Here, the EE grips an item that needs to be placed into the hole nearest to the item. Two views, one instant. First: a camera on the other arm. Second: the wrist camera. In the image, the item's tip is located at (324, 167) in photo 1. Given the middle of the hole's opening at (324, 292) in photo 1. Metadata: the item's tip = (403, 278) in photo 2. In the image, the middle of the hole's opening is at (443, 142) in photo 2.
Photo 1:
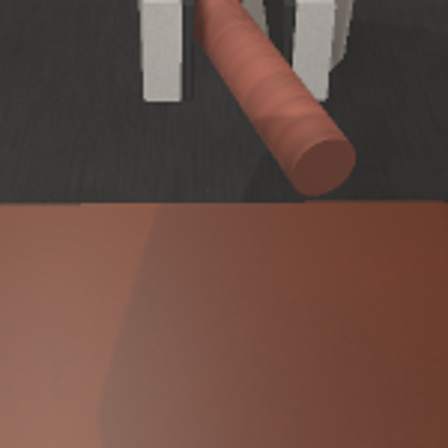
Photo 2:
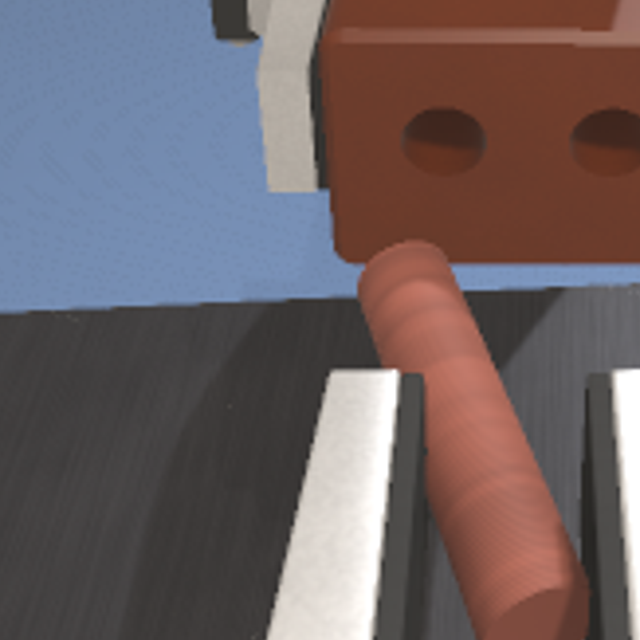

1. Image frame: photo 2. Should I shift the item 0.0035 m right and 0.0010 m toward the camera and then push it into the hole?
No. Swing the item's tail end 19 degrees left, pivoting on its tip. Then make that move, and guide it straight in.
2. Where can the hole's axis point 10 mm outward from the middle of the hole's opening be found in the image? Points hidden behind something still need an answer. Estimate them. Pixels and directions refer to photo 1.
(315, 240)
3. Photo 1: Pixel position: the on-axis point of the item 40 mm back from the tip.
(231, 39)
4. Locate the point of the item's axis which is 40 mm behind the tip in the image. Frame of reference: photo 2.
(508, 548)
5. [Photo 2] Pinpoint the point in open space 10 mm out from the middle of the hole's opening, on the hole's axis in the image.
(440, 187)
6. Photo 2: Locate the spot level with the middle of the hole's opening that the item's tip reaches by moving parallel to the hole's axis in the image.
(418, 145)
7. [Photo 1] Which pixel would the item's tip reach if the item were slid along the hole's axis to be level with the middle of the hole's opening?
(349, 295)
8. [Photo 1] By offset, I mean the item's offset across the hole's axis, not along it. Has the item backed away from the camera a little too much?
Yes
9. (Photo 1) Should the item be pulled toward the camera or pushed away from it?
pulled
